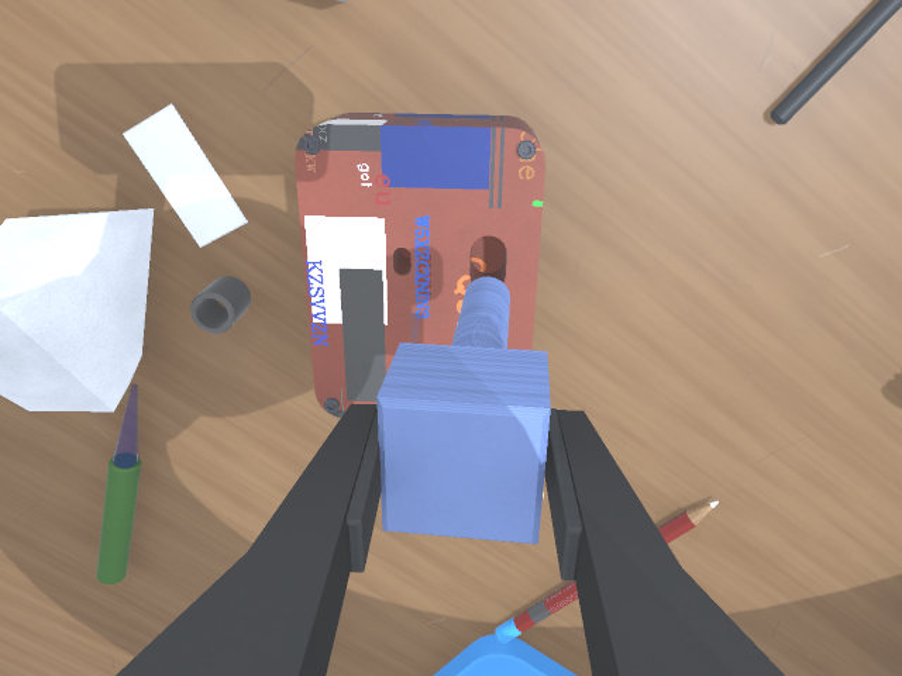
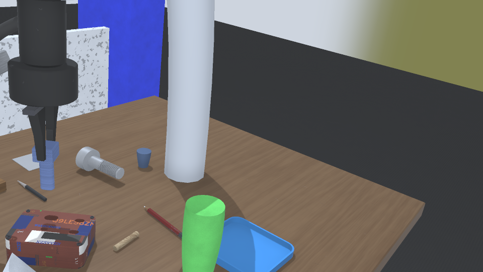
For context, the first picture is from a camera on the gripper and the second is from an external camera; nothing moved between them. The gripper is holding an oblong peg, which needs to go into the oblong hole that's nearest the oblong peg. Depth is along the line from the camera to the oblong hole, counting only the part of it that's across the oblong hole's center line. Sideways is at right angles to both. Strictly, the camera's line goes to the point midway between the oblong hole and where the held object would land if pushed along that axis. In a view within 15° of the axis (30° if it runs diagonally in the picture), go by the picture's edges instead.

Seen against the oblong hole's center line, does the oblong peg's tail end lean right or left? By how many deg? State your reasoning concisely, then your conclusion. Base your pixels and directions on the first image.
Tip at (486, 310)
50 mm back along its center line: (467, 430)
If it were straight, that would be at (484, 429)
The difference has a component of 17.0 px left
At about 6.32 px/mm, that's 17.0 / 6.32 = 2.7 mm
Its tail end leans asin(2.7 / 50) = 3° that way, so its tip points right
Final answer: left, 3 deg

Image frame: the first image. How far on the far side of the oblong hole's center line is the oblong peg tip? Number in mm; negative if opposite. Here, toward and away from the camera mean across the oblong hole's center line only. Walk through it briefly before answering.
The first image: tip at (486, 310), oblong hole at (488, 264)
The second image: tip at (47, 188), oblong hole at (51, 217)
Let g be the gap along the axis, d the offset away from the first image's camera, and s the offset to the right in the first image
s ≈ -0.1 mm
In the first image it looks 10.5 mm out along the axis: 0.31 g + 0.95 d = 10.5
In the second image it looks 37.1 mm out along the axis: 0.83 g - 0.18 d + 0.52 s = 37.1
Solving: g = 44.0 mm, d = -3.3 mm
Final answer: -3.3
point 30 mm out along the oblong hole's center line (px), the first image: (487, 301)
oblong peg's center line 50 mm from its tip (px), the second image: (45, 153)
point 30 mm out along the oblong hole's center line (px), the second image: (50, 197)
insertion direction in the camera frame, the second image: [-0.13, 0.91, 0.39]
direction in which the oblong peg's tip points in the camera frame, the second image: [-0.14, 0.89, 0.44]
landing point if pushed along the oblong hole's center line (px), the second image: (48, 217)
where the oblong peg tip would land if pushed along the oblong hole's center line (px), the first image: (487, 253)
